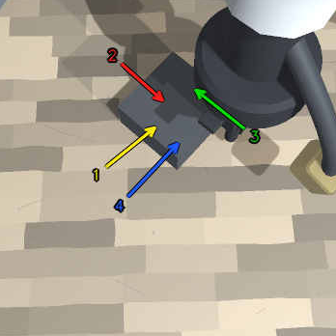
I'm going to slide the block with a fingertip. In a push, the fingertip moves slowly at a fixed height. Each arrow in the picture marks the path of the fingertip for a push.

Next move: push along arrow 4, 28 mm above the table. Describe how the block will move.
It slides, and turns counterclockwise by about 20° (seen from above).
